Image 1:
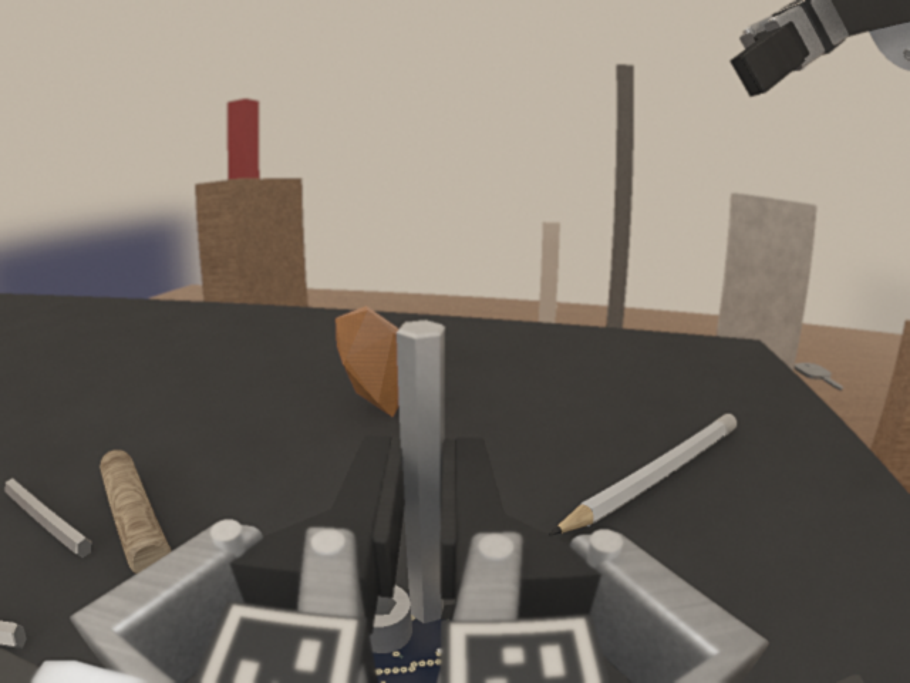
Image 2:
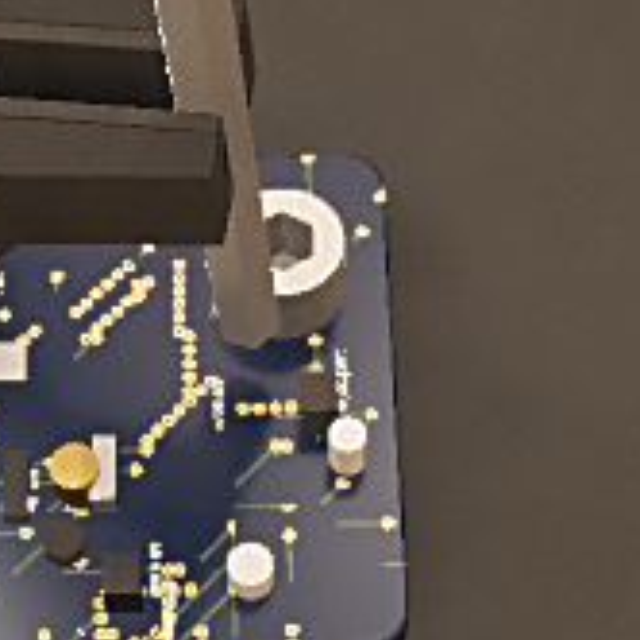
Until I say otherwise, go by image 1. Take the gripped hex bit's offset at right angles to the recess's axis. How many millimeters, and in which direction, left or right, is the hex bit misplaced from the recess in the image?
12 mm, right
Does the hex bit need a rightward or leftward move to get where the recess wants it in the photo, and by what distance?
Leftward, 12 mm
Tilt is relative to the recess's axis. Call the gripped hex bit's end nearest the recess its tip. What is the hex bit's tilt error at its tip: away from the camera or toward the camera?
The tip is off by 3° away from the camera.
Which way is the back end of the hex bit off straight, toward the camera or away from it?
Toward the camera, by 3°.
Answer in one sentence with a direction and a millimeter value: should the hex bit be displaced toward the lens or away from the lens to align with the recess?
It should be displaced 4 mm away from the lens.
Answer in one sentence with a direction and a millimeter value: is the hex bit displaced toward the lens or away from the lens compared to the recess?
It is displaced 4 mm toward the lens.
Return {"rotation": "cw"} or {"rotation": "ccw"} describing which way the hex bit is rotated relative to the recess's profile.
{"rotation": "ccw"}
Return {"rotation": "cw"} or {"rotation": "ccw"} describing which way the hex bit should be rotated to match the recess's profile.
{"rotation": "cw"}
